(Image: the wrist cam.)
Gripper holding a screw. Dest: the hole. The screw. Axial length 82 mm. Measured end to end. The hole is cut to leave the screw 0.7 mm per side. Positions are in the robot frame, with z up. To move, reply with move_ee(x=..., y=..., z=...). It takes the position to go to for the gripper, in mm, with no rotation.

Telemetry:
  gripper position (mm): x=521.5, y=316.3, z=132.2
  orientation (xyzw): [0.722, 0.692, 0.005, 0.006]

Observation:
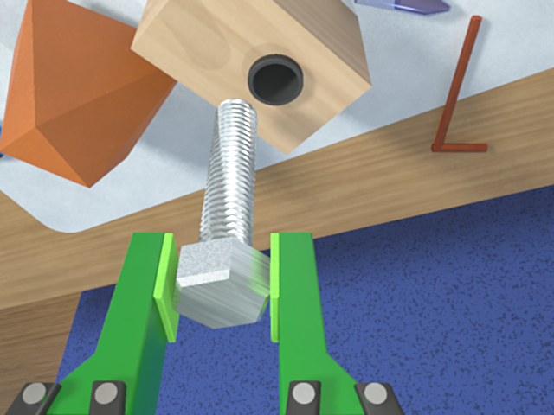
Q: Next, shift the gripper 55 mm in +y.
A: move_ee(x=521.5, y=371.3, z=132.2)
